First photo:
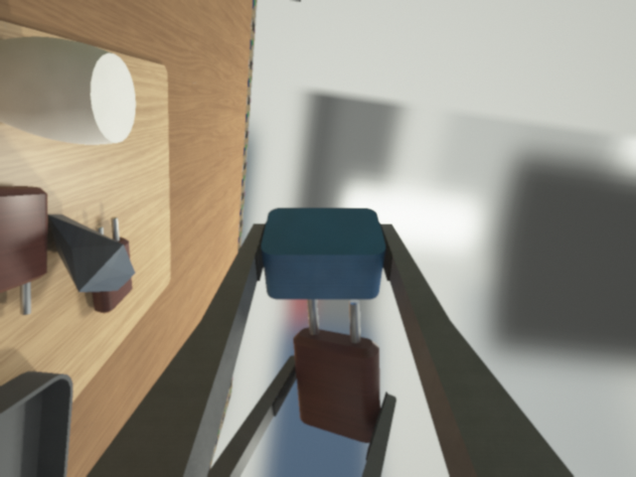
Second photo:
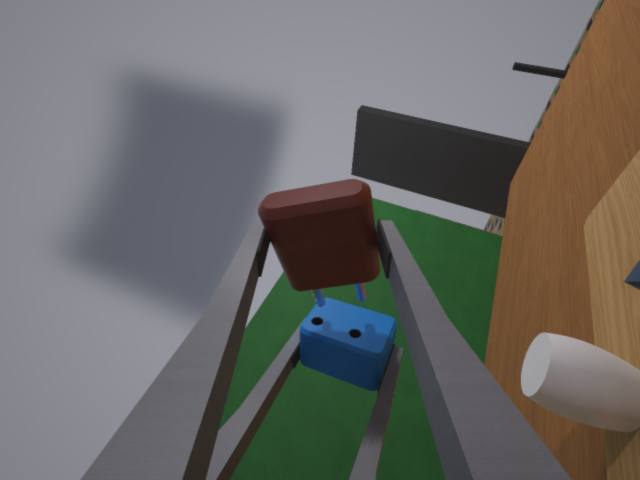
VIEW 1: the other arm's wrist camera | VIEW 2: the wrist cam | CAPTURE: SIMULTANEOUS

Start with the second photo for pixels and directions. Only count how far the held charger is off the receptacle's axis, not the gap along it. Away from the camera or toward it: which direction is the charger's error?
Away from the camera.
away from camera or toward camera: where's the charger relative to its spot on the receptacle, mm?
away from camera, 4.5 mm
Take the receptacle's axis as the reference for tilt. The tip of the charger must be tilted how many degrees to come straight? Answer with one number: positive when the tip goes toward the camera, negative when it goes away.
+19°
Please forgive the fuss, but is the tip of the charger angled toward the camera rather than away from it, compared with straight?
No
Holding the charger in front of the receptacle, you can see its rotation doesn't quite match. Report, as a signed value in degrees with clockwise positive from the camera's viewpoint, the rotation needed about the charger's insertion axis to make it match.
+25 degrees
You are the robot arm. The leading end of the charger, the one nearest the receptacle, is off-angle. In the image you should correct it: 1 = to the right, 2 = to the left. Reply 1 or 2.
2
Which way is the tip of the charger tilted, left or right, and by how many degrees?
Right, 10 degrees
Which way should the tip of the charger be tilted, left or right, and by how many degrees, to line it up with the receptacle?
Left, 10 degrees
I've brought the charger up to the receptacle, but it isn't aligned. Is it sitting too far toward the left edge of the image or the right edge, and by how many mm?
The right edge, 2.1 mm
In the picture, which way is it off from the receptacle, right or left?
right
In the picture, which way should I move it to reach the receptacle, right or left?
left
